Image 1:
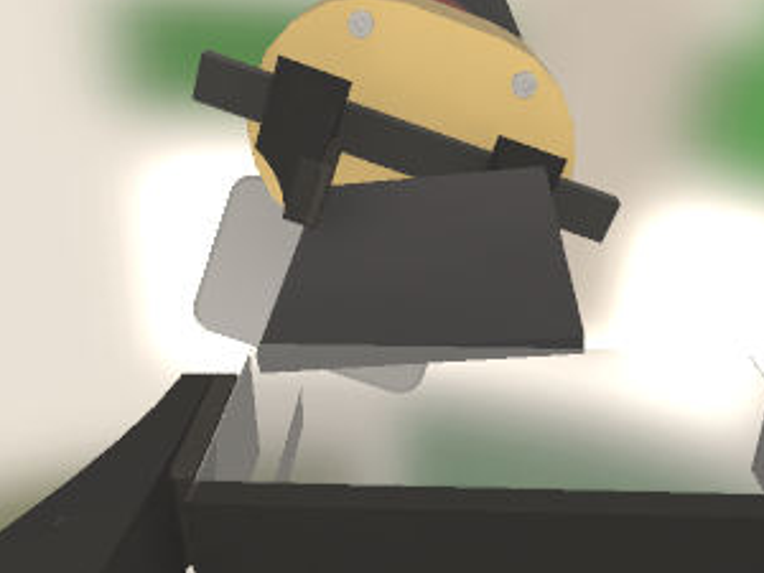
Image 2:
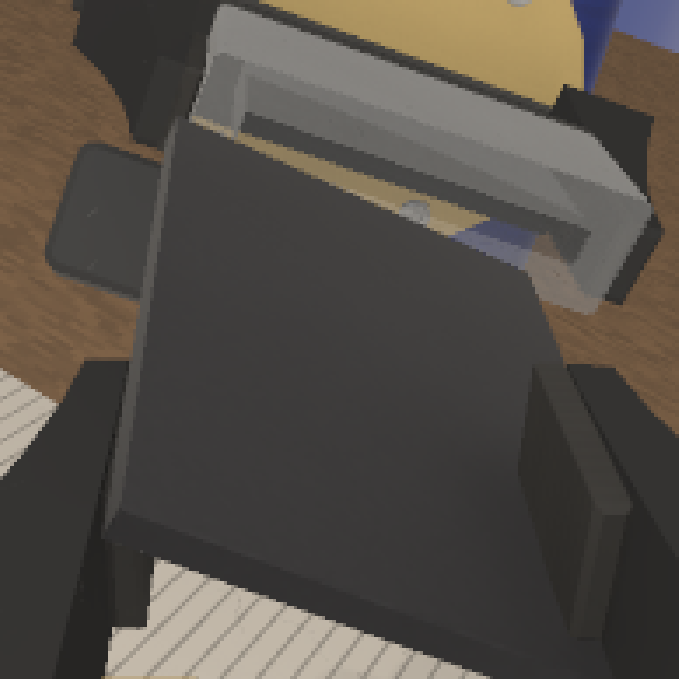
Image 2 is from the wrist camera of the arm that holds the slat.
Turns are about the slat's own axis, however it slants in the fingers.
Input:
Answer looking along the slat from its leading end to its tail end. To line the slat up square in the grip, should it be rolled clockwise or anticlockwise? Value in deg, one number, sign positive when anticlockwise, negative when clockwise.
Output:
-25
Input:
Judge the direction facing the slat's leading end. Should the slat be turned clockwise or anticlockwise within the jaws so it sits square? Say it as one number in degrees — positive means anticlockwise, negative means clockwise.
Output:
-25
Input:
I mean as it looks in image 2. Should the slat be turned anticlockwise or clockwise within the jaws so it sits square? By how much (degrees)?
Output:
Anticlockwise, 25 degrees
